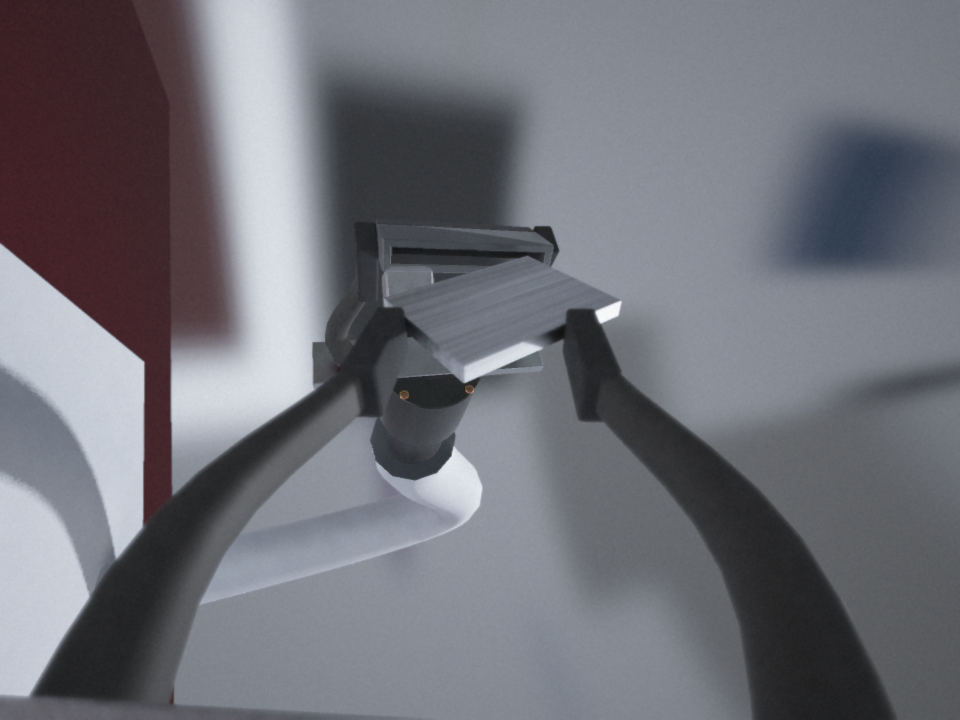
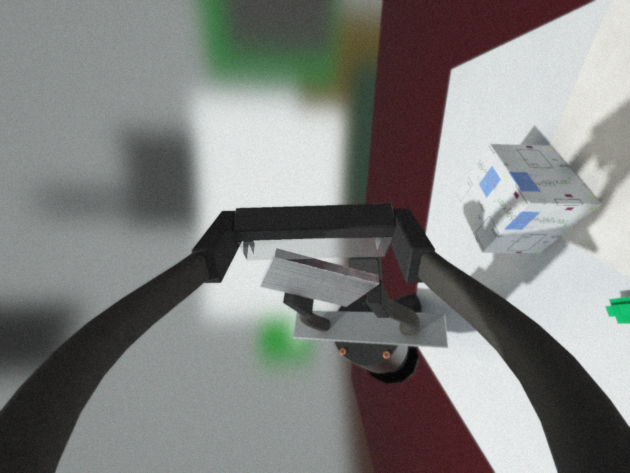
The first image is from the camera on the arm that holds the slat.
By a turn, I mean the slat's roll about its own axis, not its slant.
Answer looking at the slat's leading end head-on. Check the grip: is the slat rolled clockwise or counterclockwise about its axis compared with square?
Counterclockwise
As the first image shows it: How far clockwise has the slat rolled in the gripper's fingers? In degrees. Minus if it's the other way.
+2.1
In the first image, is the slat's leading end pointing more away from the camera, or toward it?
Away
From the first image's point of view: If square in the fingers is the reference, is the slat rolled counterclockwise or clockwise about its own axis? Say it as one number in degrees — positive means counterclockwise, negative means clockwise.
-2.1
